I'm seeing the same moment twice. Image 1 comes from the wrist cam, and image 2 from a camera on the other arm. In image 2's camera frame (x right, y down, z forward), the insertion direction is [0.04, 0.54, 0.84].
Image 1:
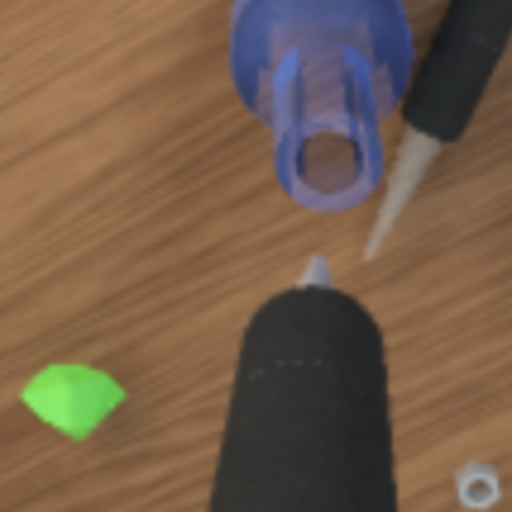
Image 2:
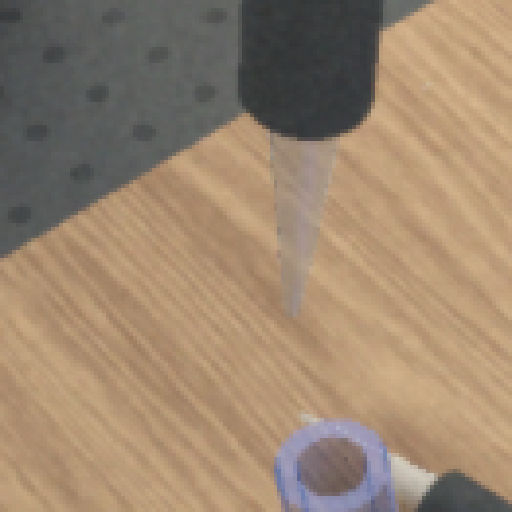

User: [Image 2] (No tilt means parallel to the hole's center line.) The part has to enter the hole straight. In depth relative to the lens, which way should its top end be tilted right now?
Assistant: Toward the lens
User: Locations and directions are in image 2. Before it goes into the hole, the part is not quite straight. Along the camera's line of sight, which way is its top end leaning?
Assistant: Away from the camera
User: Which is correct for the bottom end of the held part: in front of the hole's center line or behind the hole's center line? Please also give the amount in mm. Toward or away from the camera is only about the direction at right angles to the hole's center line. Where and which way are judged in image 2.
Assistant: 2 mm behind
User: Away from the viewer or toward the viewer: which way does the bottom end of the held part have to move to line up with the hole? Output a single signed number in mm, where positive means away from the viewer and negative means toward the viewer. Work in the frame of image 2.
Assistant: -2
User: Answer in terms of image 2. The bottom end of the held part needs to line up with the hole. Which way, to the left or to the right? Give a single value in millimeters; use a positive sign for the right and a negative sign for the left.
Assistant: 1
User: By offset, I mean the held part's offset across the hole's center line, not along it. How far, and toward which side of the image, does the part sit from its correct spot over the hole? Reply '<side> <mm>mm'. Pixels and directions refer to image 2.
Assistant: left 1mm
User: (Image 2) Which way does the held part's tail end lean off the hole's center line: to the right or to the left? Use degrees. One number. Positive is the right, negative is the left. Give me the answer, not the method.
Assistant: 10
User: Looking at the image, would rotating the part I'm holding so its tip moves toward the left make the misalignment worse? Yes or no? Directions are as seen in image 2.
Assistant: Yes
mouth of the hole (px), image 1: (329, 162)
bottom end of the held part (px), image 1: (318, 262)
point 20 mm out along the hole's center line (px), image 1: (333, 217)
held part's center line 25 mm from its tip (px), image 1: (314, 321)
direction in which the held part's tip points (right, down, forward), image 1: [0.06, -0.16, 0.99]
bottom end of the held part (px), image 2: (292, 311)
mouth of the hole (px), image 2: (331, 466)
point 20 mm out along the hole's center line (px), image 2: (315, 379)
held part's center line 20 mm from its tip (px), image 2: (299, 198)
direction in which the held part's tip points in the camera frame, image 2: [-0.12, 0.59, 0.80]
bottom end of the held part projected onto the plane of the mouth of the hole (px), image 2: (320, 453)
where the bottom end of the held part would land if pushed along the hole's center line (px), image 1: (313, 170)
